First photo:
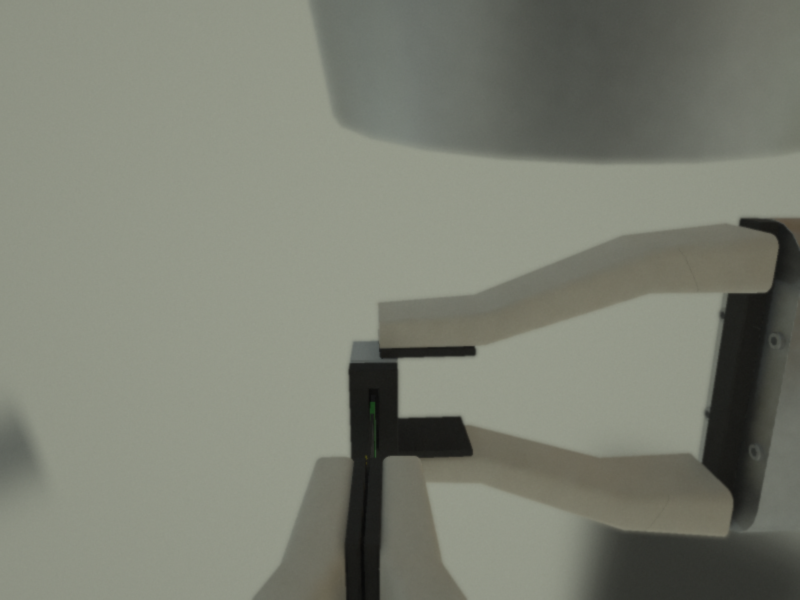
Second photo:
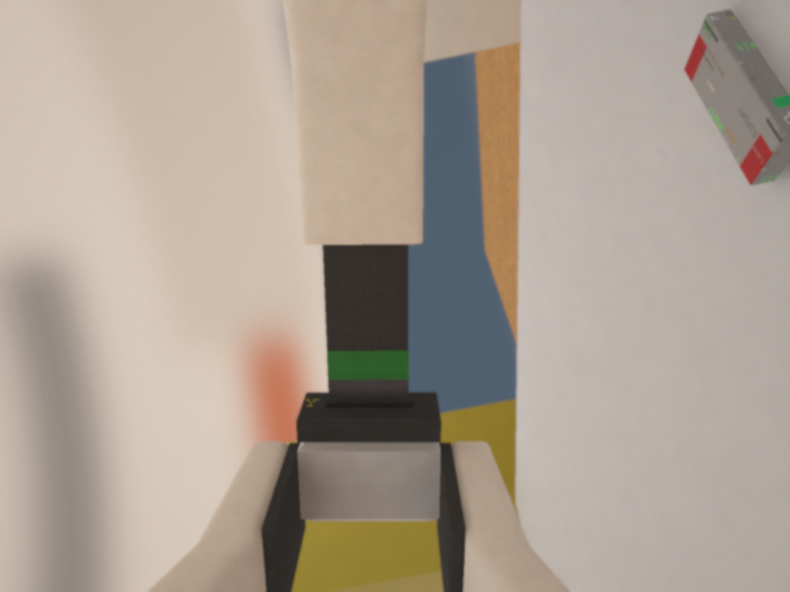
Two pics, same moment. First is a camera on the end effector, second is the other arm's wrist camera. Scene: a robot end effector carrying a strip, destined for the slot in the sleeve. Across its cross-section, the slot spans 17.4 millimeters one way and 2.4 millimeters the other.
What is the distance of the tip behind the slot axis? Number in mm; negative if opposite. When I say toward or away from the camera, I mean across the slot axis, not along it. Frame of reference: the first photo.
+0.3
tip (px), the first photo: (373, 423)
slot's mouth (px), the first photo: (374, 419)
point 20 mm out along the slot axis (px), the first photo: (372, 460)
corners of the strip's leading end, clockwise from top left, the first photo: (371, 395), (375, 394), (376, 451), (372, 451)
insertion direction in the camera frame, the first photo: [-0.02, -0.27, 0.96]
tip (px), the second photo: (368, 397)
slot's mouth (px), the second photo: (370, 404)
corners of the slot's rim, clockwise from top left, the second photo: (327, 401), (413, 401), (413, 407), (326, 407)
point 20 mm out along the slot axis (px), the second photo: (368, 309)
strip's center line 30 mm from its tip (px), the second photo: (365, 249)
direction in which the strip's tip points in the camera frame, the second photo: [0.01, 0.97, 0.25]
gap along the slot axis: 1.6 mm
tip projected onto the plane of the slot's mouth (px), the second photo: (368, 404)
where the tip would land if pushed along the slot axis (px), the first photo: (373, 420)
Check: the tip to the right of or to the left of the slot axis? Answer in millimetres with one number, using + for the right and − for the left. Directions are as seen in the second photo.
-0.3
